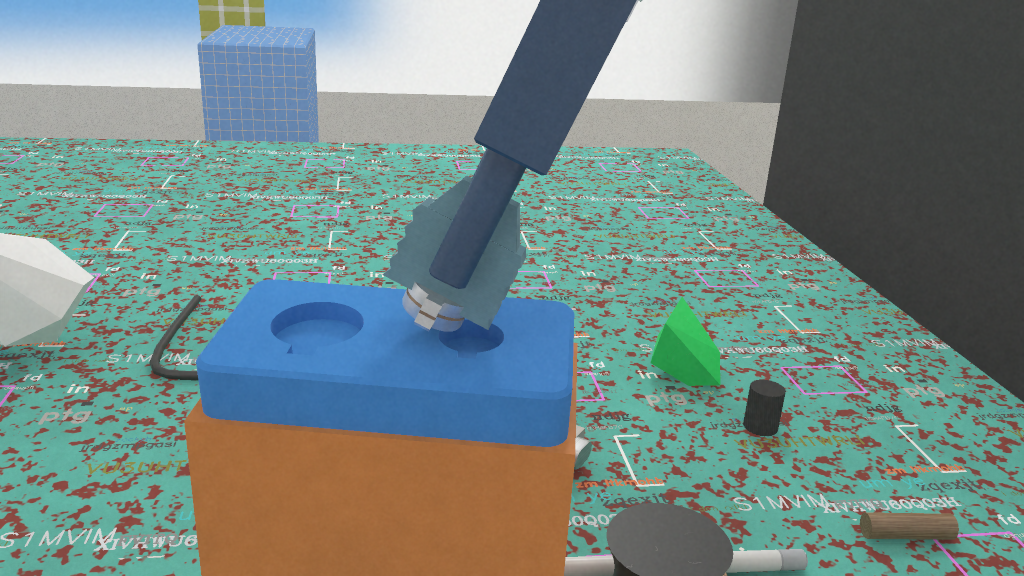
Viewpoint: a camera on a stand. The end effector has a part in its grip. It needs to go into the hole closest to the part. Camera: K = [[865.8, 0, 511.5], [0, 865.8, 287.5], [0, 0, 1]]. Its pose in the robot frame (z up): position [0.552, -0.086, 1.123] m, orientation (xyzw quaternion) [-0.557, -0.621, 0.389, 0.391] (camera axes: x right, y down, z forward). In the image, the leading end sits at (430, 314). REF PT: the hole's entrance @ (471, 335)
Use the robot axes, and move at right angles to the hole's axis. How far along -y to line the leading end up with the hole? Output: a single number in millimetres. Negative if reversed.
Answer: -14
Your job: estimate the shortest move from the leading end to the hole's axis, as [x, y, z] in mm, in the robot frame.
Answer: [0.6, 13.8, 0.0]
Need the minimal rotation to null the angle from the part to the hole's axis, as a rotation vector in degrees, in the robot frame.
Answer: [23, 7, -2]
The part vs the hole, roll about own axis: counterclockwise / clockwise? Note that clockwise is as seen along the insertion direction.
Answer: clockwise
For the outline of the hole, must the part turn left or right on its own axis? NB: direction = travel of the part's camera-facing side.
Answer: right
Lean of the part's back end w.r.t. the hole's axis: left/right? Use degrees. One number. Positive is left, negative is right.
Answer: -24
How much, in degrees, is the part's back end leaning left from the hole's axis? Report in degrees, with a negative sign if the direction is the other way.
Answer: -24
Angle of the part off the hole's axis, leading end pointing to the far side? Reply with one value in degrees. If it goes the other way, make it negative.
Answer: -5
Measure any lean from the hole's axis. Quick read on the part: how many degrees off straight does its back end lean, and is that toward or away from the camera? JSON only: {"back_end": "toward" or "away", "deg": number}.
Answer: {"back_end": "away", "deg": 5}
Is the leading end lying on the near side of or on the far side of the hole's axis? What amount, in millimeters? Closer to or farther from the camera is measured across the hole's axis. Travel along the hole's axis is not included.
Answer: far side, 2 mm
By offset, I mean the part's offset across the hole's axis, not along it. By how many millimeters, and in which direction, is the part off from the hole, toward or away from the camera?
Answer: 2 mm away from the camera
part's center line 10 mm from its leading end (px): (443, 288)
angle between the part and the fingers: 0°
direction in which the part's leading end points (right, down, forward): [-0.44, 0.84, 0.32]
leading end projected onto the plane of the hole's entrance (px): (430, 331)
